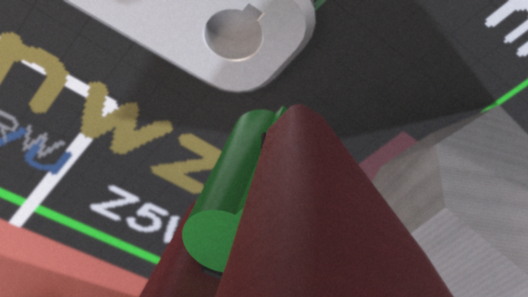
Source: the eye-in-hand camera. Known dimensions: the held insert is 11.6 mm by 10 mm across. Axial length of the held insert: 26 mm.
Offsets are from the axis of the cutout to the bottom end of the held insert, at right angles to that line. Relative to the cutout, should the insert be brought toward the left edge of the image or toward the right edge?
It should be brought toward the left edge.
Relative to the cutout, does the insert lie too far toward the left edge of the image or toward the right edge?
It lies too far toward the right edge.
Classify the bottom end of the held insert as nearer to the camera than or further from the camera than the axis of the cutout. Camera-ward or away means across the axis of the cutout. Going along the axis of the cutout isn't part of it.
further
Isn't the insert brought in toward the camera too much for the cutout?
No
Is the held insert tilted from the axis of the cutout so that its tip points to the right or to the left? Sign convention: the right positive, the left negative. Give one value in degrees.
12
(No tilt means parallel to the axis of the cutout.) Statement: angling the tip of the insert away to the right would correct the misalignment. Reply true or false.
false
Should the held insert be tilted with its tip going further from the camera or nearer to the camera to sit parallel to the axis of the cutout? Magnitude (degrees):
11° nearer
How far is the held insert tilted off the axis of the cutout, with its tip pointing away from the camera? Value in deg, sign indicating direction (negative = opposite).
11
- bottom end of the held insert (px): (264, 137)
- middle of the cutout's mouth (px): (233, 35)
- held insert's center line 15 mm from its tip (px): (242, 191)
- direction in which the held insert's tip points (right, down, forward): [0.19, -0.54, 0.82]
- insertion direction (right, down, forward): [0.00, -0.71, 0.70]
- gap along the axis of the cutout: 21 mm
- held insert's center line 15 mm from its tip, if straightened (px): (262, 209)
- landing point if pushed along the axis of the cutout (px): (266, 61)
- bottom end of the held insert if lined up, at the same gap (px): (225, 111)
